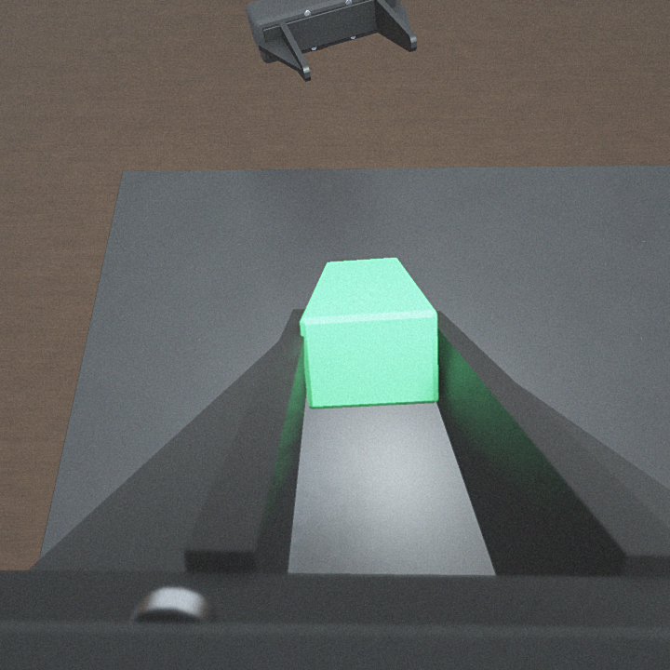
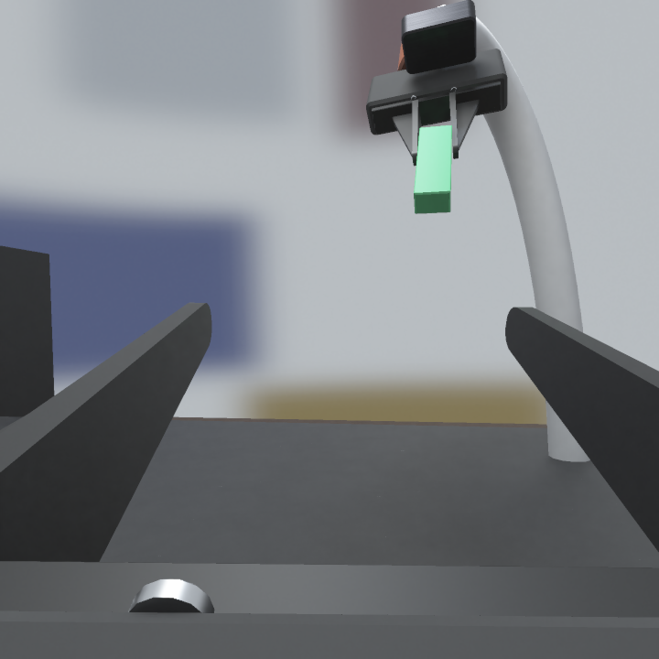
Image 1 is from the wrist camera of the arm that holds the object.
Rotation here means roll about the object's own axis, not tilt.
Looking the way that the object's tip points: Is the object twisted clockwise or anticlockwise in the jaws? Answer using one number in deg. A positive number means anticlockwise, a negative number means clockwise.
5
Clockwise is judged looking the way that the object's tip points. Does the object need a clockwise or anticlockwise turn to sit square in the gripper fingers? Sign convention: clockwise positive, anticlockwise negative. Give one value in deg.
5
